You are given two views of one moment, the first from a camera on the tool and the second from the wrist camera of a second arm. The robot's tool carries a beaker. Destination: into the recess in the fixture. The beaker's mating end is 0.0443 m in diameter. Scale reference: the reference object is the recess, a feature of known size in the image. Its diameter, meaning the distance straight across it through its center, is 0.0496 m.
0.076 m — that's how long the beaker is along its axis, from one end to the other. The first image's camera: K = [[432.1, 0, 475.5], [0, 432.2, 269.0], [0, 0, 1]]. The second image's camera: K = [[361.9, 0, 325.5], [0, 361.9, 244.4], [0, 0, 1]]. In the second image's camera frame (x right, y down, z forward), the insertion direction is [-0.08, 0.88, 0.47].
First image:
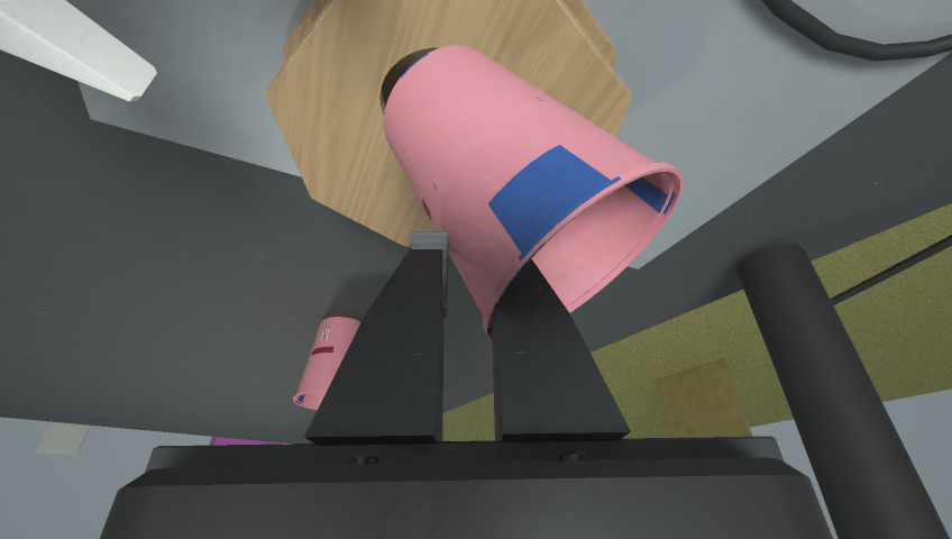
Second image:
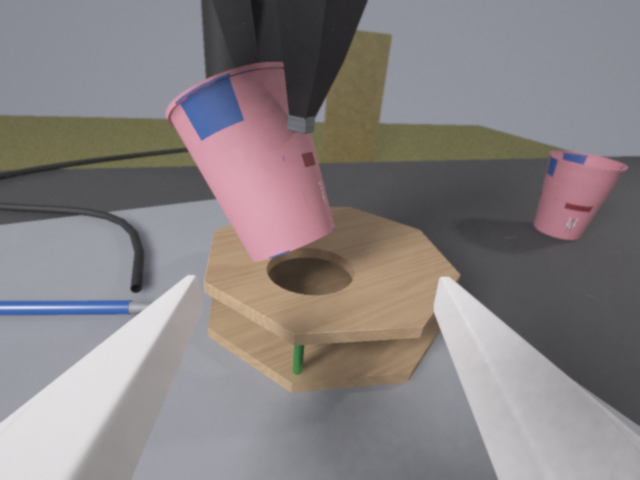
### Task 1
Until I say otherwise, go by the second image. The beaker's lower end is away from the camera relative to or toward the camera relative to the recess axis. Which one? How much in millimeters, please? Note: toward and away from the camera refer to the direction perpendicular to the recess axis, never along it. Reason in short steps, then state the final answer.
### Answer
The second image: tip at (293, 244), recess at (310, 269)
The first image: tip at (441, 109), recess at (442, 107)
Let g be the gap along the axis, d the offset away from the second image's camera, and s the offset to the right in the second image
s ≈ -9.9 mm
In the second image it looks 12.1 mm out along the axis: 0.85 g + 0.53 d + 0.02 s = 12.1
In the first image it looks -0.2 mm across the axis (right is positive): 0.65 d - 0.76 s = -0.2
Solving: g = 21.9 mm, d = -11.9 mm
Answer: Toward, 11.9 mm
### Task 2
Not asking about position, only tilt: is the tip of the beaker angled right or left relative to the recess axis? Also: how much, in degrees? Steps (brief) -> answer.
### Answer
Tip at (293, 244)
50 mm back along its center line: (255, 149)
If it were straight, that would be at (298, 144)
The difference has a component of 46.5 px left
At about 2.17 px/mm, that's 46.5 / 2.17 = 21.4 mm
Its back end leans asin(21.4 / 50) = 25° that way, so its tip points right
Answer: Right, 25°
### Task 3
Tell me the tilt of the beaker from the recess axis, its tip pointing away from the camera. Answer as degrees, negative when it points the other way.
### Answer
-21
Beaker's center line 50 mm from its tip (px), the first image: (528, 204)
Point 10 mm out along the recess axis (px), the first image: (442, 123)
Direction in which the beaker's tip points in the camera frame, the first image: [-0.55, -0.72, 0.43]
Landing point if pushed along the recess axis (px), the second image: (292, 280)
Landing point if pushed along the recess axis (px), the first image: (443, 71)
